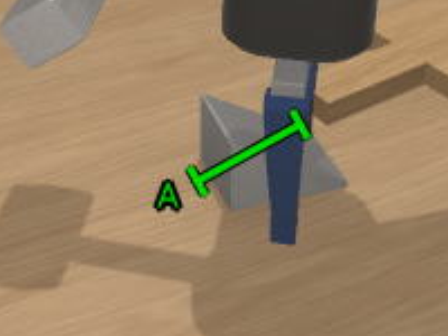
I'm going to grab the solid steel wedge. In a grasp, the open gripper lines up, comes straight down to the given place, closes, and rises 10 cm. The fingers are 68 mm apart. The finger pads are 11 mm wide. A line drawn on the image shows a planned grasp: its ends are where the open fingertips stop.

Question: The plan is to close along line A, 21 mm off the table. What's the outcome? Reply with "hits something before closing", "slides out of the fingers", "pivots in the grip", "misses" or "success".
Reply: slides out of the fingers
